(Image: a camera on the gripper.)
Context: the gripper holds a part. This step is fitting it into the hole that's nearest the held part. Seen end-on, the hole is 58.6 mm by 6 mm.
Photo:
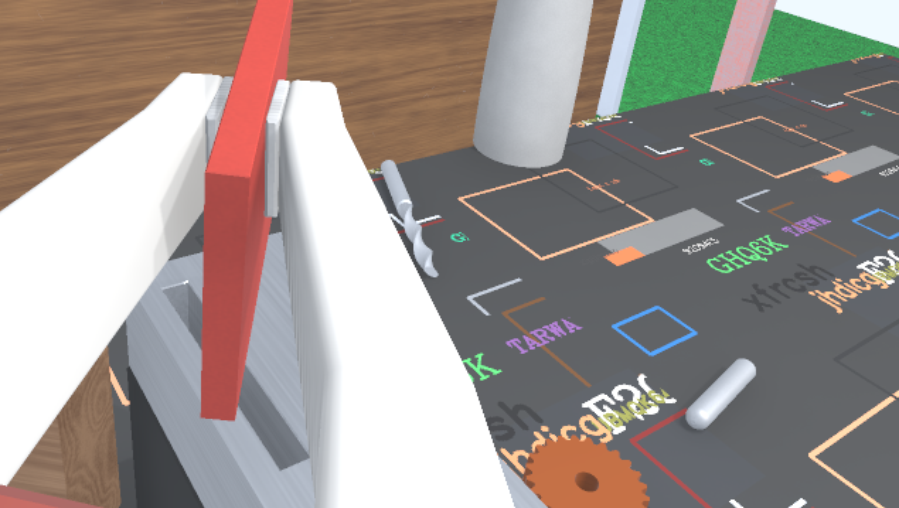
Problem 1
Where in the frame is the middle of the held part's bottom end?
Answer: [244, 289]
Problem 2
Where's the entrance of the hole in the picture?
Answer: [227, 362]
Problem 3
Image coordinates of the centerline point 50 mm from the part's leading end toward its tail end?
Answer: [258, 67]
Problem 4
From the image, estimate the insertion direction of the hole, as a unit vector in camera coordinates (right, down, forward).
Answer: [-0.09, 0.89, 0.45]
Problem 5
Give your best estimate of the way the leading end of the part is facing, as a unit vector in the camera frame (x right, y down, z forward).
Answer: [-0.15, 0.79, 0.60]
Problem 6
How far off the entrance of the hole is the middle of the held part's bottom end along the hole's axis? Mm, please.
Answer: 19 mm
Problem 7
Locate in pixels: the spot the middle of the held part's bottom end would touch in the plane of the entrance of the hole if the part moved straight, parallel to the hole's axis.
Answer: [242, 364]
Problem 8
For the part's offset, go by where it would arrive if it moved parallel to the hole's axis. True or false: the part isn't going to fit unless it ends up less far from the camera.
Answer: False
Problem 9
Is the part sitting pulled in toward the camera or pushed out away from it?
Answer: Pulled in toward the camera, 1 mm.
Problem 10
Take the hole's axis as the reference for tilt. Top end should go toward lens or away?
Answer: away
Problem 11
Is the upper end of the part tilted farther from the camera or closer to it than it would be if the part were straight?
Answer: closer
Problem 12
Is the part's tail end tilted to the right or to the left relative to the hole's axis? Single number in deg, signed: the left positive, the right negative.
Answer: -2
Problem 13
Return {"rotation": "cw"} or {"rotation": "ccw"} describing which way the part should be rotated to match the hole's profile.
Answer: {"rotation": "ccw"}
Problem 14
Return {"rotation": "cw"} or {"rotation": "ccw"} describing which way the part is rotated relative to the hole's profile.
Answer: {"rotation": "cw"}
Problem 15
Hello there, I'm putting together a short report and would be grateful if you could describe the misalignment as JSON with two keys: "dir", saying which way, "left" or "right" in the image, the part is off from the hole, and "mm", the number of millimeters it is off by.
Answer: {"dir": "right", "mm": 3}
